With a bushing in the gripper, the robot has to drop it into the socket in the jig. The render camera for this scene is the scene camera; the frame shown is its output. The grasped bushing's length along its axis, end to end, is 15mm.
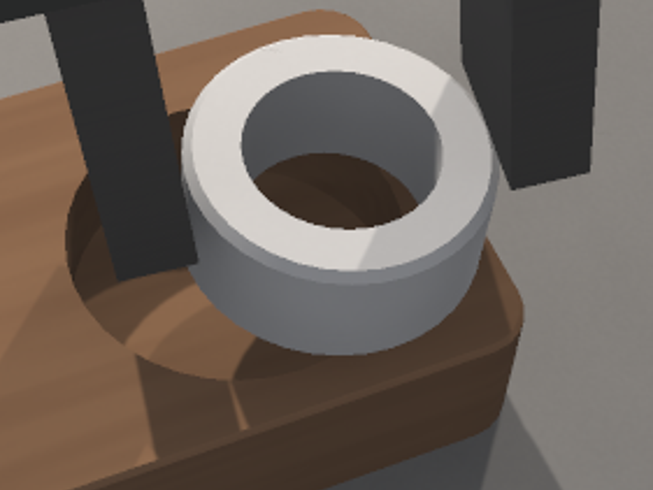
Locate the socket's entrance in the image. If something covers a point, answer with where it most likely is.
(235, 234)
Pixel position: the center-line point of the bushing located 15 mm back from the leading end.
(342, 147)
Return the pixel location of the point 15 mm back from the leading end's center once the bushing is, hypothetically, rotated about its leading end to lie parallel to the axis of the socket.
(337, 148)
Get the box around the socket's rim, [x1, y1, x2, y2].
[65, 104, 405, 380]
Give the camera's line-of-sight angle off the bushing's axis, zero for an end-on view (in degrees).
37°
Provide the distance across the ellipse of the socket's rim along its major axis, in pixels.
340 px
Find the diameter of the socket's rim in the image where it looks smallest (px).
275 px
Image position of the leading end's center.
(330, 227)
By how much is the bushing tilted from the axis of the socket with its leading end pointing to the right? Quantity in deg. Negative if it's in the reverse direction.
-2
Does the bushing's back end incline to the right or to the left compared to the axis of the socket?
Right
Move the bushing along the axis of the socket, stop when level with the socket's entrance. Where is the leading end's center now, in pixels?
(330, 231)
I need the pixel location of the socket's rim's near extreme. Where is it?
(225, 379)
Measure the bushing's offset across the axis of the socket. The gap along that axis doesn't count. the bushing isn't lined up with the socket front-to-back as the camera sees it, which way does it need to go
forward, toward the camera
